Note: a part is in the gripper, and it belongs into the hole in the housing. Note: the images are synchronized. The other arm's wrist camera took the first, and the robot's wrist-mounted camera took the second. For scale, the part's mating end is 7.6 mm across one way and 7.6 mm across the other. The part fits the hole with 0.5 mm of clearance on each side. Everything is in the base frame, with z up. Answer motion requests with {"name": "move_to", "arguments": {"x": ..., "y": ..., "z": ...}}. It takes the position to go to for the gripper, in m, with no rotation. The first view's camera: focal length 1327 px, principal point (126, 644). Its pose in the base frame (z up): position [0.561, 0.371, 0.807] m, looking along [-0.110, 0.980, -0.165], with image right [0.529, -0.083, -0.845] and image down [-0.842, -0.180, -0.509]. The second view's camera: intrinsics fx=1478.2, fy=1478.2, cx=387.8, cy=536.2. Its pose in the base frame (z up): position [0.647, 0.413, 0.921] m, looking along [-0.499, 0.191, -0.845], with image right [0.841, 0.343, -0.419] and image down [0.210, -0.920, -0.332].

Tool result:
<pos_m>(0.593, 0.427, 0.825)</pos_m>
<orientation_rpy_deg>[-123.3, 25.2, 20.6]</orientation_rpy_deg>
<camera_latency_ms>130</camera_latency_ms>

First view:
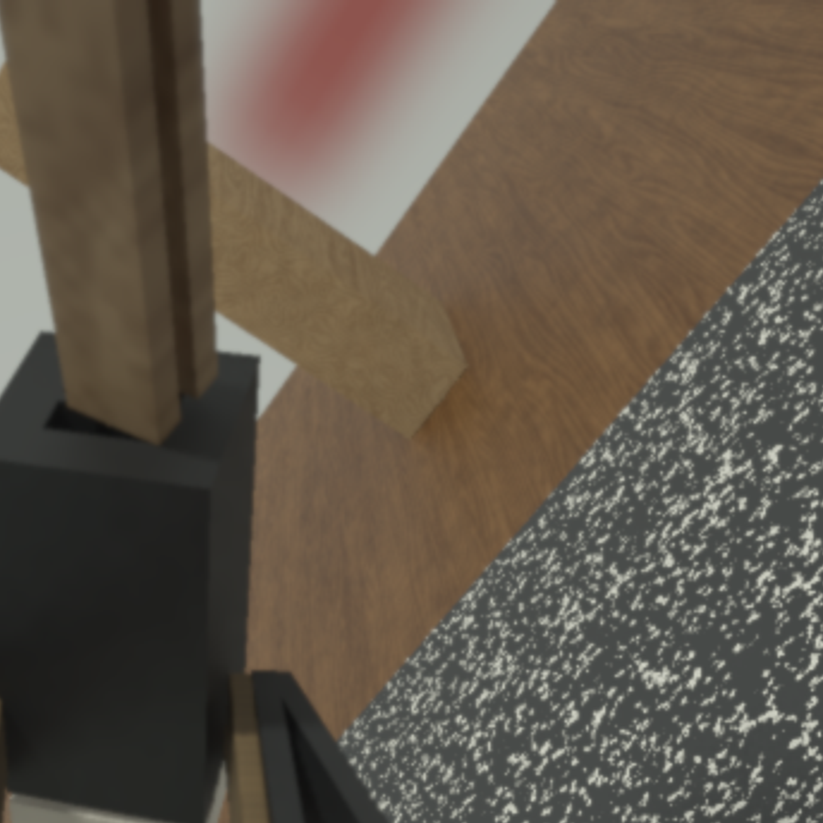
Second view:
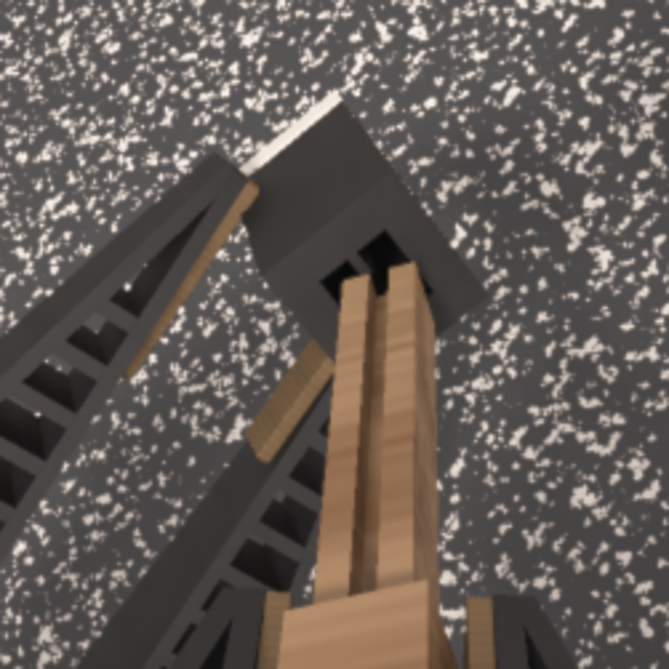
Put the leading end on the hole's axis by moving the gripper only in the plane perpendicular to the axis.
{"name": "move_to", "arguments": {"x": 0.592, "y": 0.428, "z": 0.827}}
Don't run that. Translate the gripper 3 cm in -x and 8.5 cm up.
{"name": "move_to", "arguments": {"x": 0.563, "y": 0.427, "z": 0.910}}
